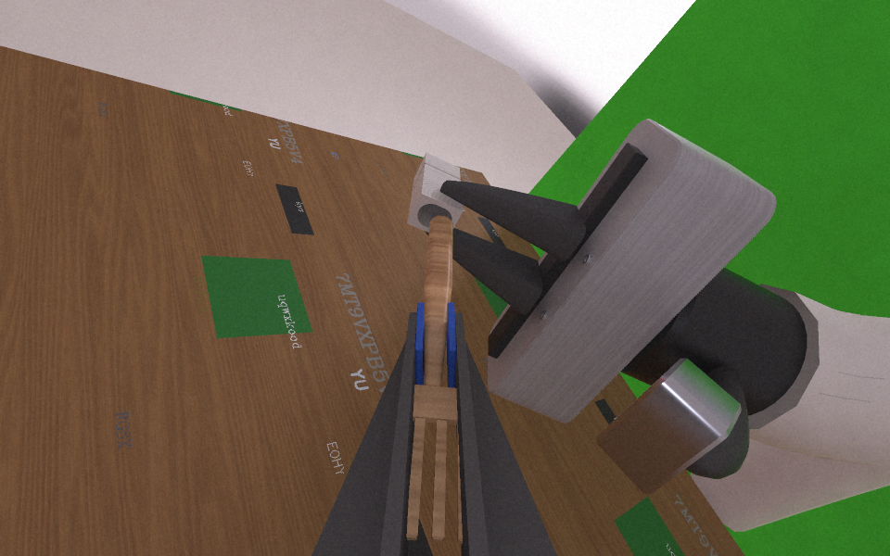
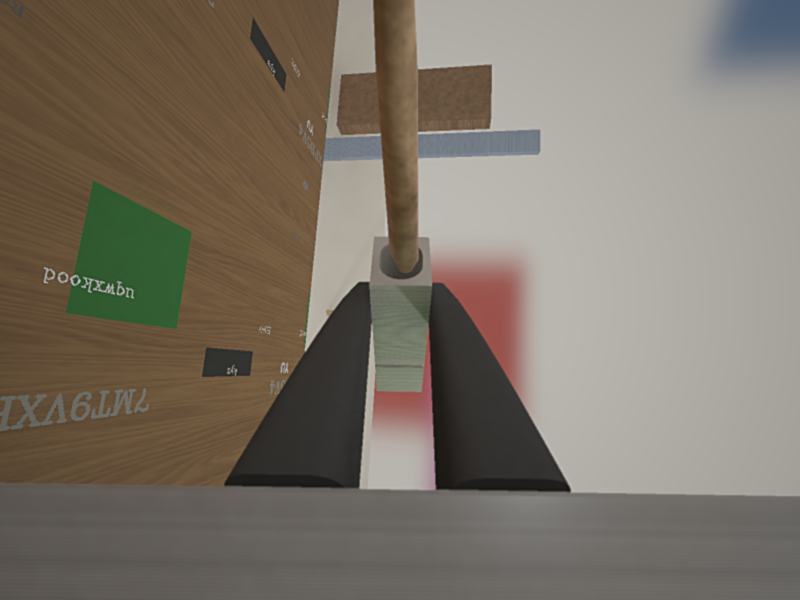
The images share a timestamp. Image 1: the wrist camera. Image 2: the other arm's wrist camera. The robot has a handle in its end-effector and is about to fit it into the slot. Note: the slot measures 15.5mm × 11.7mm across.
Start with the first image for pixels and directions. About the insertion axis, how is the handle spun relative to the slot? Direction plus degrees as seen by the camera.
CCW 19.3°
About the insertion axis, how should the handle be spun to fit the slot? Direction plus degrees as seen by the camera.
CW 19.3°
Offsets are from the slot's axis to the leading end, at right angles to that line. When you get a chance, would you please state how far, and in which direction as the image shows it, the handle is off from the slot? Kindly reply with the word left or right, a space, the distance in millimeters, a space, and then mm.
right 3 mm
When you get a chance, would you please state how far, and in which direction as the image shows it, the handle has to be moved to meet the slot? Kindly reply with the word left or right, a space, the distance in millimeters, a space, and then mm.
left 3 mm
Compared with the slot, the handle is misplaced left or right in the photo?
Right
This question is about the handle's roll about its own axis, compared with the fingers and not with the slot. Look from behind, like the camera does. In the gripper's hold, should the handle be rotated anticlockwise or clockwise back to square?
It should be rotated anticlockwise by 5.4 degrees.
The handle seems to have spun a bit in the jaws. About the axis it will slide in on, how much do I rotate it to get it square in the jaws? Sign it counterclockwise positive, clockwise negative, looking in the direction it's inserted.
5.4°
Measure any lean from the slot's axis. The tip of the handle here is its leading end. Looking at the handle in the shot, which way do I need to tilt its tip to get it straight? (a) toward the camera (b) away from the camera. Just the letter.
b
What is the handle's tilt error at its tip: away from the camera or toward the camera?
The tip is off by 2.5° toward the camera.
